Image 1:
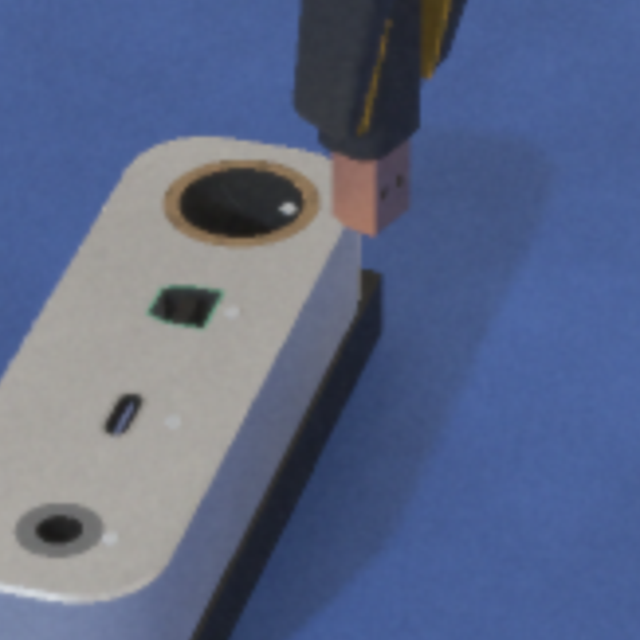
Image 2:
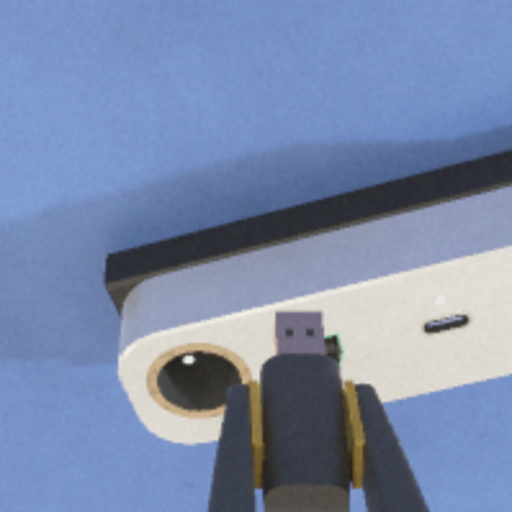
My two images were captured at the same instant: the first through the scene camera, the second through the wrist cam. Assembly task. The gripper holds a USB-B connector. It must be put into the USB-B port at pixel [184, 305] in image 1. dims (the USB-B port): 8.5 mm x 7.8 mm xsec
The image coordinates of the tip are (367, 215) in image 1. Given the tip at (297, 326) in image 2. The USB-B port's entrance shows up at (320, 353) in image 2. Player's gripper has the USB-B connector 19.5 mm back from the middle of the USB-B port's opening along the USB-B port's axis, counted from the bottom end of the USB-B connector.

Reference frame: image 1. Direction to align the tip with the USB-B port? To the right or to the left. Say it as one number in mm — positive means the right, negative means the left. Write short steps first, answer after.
Tip at (367, 215), USB-B port at (184, 305)
Gap along the axis ≈ 19.5 mm
Pushed straight in, it lands at (368, 340)
Its miss has a component of 183.2 px to the right
Scale that way ≈ 7.66 px/mm
Offset = 183.2 / 7.66 = 23.9 mm
Answer: -23.9
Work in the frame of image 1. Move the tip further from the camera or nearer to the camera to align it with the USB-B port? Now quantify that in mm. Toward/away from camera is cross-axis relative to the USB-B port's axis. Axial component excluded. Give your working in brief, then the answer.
Image 1: tip at (367, 215), USB-B port at (184, 305)
Image 2: tip at (297, 326), USB-B port at (320, 353)
Let g be the gap along the axis, d the offset away from image 1's camera, and s the offset to the right in image 1
s ≈ 23.9 mm
In image 1 it looks 10.6 mm out along the axis: 0.82 g + 0.57 d - 0.01 s = 10.6
In image 2 it looks -3.3 mm across the axis (right is positive): -0.88 d - 0.47 s = -3.3
Solving: g = 19.5 mm, d = -9.0 mm
Answer: further, 9.0 mm
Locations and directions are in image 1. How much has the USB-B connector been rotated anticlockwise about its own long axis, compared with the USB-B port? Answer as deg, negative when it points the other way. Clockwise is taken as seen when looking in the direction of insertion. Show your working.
Across its tip, its midline runs from (344, 206) to (391, 224)
Matched to the USB-B port, that would run from (340, 211) to (395, 220)
So it's rolled about 18° clockwise
Answer: -18
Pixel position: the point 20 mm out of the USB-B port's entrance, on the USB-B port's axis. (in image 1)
(179, 177)
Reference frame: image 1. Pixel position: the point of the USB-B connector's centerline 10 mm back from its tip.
(368, 148)
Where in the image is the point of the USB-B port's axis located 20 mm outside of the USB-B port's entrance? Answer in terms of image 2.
(327, 426)
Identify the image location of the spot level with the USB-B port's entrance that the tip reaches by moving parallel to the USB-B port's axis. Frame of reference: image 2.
(291, 255)
